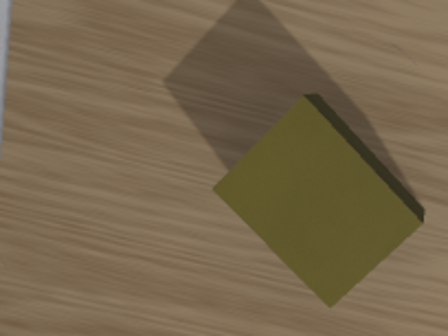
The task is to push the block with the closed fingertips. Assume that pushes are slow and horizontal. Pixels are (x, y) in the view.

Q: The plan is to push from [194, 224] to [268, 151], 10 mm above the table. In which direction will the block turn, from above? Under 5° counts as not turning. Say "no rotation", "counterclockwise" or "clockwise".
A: clockwise
